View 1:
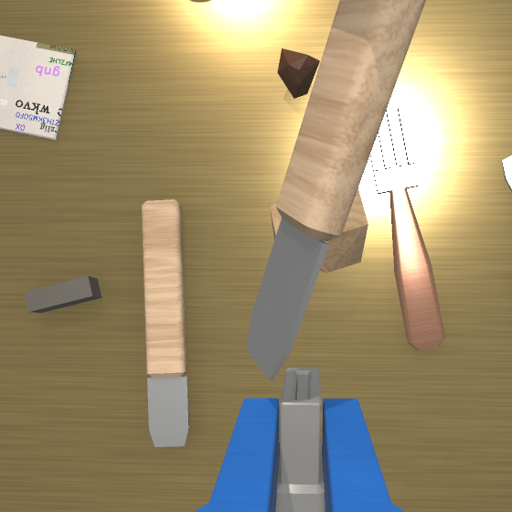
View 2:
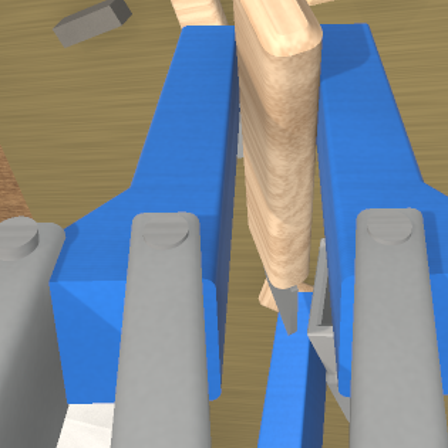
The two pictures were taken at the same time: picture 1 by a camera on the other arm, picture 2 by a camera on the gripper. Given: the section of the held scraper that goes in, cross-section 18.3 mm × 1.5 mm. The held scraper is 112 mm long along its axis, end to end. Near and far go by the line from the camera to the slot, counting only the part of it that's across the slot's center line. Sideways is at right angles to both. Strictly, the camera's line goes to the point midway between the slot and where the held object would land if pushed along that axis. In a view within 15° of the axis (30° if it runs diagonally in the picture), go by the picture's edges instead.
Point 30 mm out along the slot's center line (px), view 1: [302, 261]
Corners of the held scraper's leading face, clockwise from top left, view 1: [246, 349], [249, 349], [272, 380], [269, 380]
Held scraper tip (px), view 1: [259, 364]
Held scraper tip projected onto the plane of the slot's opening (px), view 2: [288, 324]
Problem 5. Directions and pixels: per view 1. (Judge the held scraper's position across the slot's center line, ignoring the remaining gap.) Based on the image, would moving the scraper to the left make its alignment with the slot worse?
Yes
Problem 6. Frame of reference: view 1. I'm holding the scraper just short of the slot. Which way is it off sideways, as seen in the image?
Left.
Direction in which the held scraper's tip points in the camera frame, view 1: [-0.32, 0.89, 0.33]
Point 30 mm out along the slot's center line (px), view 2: [297, 213]
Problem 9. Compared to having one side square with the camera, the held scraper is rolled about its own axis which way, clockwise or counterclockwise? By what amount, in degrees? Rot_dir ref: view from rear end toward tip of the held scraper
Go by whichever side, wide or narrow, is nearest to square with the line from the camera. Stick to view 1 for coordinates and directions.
31° counterclockwise
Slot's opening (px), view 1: [301, 383]
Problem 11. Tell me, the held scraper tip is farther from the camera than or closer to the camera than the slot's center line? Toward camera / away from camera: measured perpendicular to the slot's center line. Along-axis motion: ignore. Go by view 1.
Closer
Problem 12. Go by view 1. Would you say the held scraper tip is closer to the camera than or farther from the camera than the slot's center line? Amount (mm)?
9.8 mm closer
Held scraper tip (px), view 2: [278, 306]
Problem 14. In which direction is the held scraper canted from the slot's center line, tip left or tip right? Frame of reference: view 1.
Left
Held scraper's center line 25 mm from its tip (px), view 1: [293, 259]
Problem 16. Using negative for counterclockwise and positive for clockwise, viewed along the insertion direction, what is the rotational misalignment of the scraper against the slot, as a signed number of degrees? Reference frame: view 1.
-31°
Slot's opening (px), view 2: [330, 283]
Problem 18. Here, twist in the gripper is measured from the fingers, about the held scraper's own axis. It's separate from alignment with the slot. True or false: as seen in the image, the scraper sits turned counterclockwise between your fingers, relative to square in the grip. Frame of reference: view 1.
True
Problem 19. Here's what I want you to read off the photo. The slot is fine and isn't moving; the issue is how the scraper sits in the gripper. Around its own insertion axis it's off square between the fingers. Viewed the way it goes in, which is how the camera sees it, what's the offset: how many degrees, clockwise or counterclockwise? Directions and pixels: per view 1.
21 degrees counterclockwise
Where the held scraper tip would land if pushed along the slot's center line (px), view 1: [259, 398]
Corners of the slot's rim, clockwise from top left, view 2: [330, 247], [340, 247], [331, 322], [320, 322]
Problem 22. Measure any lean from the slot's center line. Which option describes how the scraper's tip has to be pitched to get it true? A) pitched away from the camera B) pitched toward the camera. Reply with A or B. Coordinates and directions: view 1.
B
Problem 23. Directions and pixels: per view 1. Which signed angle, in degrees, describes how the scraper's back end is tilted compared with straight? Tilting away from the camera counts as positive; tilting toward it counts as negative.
-8°
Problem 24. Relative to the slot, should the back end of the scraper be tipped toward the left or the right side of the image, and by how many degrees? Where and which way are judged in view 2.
Toward the left side, 11 degrees
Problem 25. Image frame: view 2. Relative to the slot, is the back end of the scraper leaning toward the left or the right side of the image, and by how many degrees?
Toward the right side, 11 degrees
